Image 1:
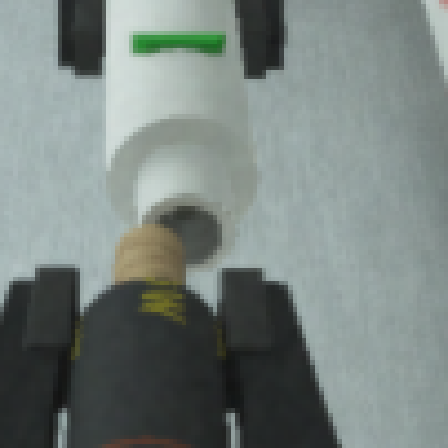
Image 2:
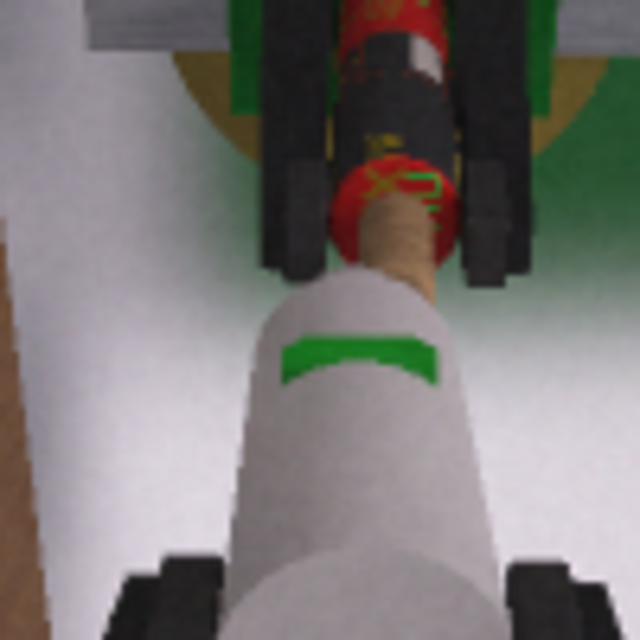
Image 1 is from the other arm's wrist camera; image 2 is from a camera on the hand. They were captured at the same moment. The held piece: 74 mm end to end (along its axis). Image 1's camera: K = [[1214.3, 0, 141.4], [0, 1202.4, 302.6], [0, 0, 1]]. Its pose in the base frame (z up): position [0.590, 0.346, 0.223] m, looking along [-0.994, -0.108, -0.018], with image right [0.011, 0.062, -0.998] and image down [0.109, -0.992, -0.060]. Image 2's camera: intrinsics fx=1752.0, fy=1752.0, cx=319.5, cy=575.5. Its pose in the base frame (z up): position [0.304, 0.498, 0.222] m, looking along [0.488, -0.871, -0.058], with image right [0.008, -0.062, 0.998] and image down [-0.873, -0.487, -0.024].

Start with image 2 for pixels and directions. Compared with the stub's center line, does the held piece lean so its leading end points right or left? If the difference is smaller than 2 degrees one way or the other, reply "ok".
ok

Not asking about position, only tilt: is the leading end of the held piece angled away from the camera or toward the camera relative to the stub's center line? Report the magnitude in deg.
Away, 6 degrees

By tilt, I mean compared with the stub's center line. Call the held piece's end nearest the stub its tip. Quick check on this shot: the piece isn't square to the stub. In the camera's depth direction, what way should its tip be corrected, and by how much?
Toward the camera, 6°

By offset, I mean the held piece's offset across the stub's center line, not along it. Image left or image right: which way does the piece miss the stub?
Image left

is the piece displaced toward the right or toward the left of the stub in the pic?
toward the left

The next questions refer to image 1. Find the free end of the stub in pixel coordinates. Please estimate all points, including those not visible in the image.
(149, 251)

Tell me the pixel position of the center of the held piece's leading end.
(186, 236)

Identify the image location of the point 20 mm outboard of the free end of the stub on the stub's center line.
(150, 186)

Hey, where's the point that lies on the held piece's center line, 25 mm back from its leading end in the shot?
(179, 144)

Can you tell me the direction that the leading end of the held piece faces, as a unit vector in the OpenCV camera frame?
[0.01, 0.60, -0.80]

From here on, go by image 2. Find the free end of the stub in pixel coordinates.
(396, 301)

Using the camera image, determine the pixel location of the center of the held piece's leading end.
(353, 321)

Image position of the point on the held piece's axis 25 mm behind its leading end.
(356, 413)

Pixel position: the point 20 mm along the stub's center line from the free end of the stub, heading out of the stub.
(397, 388)

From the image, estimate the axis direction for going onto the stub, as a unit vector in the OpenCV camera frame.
[0.03, -0.59, 0.81]

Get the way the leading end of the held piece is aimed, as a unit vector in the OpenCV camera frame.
[0.00, -0.50, 0.87]

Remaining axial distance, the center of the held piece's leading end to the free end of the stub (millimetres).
4.8 mm

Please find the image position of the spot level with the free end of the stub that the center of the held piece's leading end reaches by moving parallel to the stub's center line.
(353, 302)

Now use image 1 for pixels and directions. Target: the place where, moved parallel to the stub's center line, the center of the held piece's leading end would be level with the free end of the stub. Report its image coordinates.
(187, 253)
